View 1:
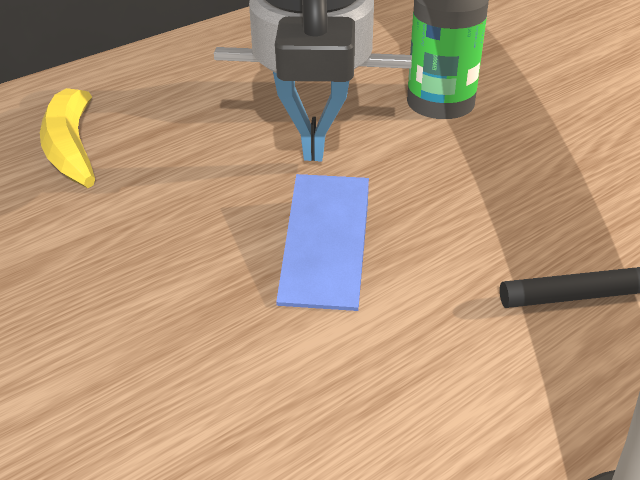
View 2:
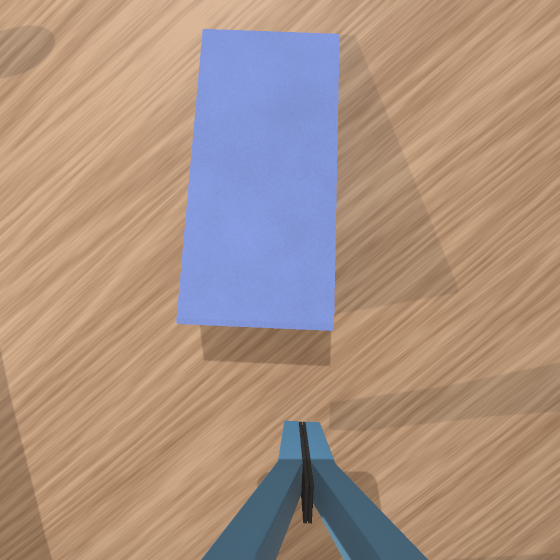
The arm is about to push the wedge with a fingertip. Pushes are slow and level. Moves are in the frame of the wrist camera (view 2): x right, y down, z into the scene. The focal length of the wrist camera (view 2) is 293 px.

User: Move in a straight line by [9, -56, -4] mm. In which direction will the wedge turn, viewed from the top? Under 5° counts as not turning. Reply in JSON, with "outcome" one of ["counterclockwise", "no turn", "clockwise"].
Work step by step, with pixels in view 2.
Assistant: The push goes from [301, 435] to [326, 287].
In view 2, it goes mostly up.
The center of mass is at [263, 212].
The push's line passes right of the center of mass.
Pushing up, right of the center of mass, turns it counterclockwise.
Answer: {"outcome": "counterclockwise"}
